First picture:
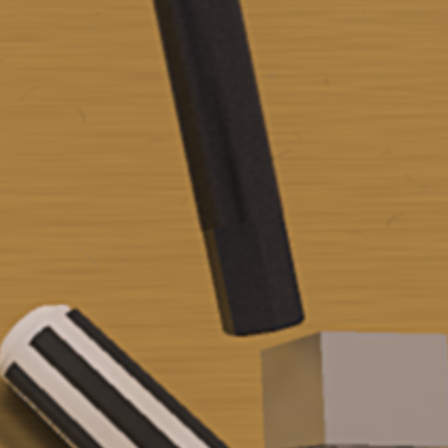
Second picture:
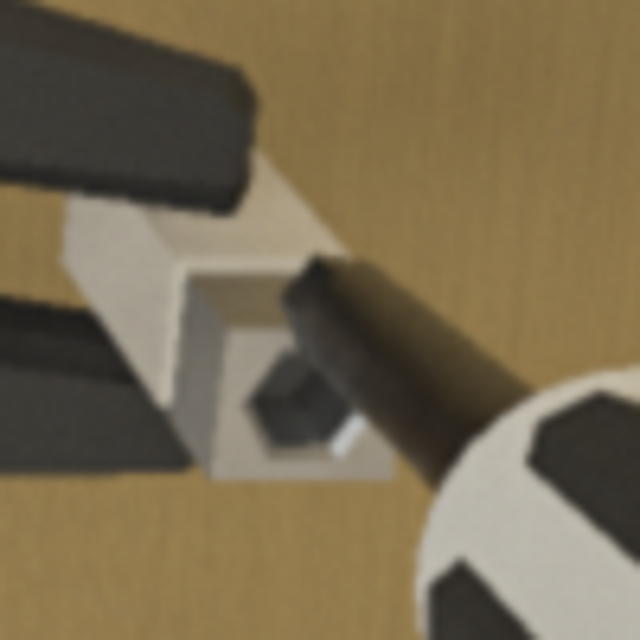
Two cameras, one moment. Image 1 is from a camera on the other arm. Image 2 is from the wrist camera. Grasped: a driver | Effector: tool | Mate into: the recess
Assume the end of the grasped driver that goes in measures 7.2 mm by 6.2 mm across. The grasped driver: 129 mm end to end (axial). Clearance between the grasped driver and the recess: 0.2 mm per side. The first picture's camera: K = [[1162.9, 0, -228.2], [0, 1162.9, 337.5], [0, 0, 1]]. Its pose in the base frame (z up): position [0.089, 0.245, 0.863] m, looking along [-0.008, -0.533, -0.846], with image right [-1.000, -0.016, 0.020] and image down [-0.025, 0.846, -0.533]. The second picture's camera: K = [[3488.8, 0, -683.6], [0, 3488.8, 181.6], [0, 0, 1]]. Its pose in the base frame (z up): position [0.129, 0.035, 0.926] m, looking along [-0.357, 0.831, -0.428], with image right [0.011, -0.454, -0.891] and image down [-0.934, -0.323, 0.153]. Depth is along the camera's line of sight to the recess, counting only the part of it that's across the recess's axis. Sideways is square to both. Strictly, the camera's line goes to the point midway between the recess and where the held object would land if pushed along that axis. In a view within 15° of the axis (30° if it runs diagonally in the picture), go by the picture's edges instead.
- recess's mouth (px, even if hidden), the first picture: (348, 342)
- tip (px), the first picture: (264, 330)
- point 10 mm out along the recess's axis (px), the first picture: (343, 234)
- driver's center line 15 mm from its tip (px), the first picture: (230, 167)
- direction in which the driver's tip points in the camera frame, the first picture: [0.22, 0.97, 0.04]
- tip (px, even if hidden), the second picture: (333, 304)
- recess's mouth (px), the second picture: (310, 404)
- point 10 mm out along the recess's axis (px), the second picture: (362, 472)
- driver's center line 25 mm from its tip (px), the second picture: (405, 369)
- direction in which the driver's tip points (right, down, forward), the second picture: [0.13, -0.11, 0.99]
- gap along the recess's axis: 1.0 mm
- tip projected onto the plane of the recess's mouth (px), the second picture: (328, 298)
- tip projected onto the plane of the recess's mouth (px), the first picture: (264, 341)
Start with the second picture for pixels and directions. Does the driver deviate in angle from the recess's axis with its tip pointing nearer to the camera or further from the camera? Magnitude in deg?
18° further
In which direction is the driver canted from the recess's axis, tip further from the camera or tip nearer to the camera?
further
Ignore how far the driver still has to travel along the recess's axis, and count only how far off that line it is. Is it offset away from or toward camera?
Toward
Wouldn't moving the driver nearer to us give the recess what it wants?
No
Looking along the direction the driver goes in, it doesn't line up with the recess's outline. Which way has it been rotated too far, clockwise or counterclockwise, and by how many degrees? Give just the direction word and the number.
clockwise 7
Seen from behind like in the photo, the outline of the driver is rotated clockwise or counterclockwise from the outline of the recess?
clockwise
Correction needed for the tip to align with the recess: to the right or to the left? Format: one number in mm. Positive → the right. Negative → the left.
-5.1
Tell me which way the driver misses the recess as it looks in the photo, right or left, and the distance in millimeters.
Right, 5.1 millimeters
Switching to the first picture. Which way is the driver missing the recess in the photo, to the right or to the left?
It's missing it to the left.
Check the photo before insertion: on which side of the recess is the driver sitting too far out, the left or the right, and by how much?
The left, 6.9 mm
